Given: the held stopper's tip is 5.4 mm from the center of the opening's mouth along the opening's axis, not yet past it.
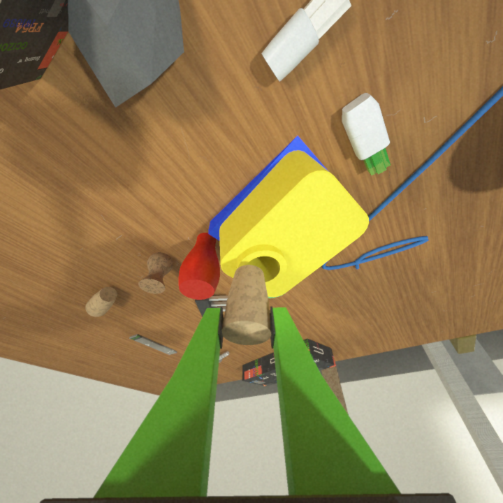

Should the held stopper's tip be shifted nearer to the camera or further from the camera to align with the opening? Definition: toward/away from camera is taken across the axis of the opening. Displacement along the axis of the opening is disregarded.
Further
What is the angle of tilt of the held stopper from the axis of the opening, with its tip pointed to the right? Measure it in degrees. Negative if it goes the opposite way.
10.0
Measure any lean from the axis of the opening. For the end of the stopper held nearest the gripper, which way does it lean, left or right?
left
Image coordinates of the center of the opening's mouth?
(262, 270)
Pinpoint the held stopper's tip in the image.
(249, 274)
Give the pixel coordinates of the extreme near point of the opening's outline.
(259, 256)
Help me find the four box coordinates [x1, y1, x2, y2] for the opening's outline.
[244, 256, 280, 283]
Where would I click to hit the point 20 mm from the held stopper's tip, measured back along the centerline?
(247, 304)
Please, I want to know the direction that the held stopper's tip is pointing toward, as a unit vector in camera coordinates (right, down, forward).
[0.04, -0.67, 0.74]
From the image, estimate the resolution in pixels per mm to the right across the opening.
1.6
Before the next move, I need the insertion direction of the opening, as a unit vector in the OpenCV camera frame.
[-0.12, -0.61, 0.78]
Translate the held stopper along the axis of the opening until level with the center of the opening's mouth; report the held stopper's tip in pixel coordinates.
(248, 268)
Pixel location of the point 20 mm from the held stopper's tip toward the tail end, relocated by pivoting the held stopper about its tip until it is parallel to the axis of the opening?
(254, 302)
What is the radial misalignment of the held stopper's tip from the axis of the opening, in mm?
9
